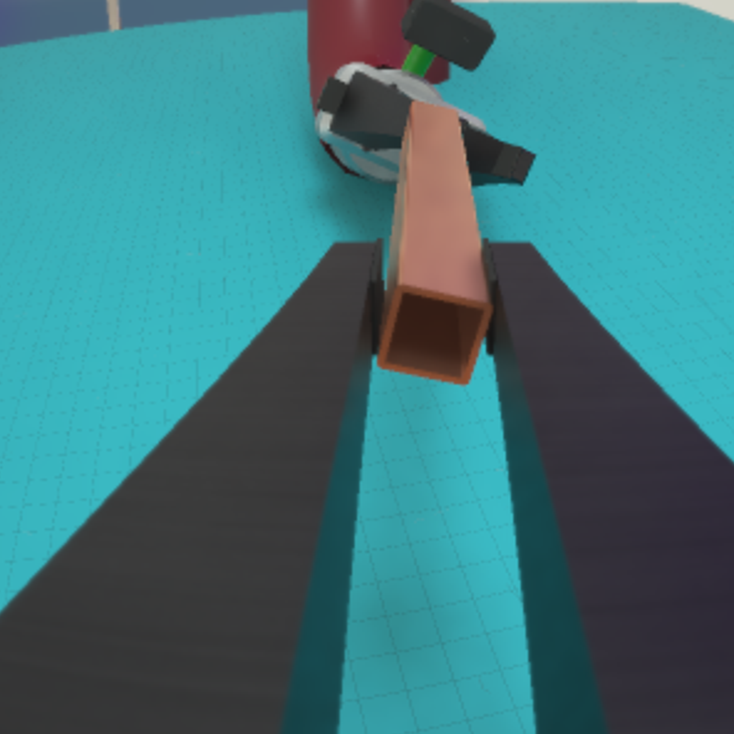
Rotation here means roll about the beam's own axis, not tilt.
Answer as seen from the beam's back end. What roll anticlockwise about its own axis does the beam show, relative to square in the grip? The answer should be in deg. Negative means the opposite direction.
-13.8
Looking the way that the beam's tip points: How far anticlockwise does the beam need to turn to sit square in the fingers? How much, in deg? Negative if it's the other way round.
13.8
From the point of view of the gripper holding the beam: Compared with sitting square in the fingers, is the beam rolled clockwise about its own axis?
yes
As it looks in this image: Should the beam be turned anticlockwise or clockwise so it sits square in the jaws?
anticlockwise
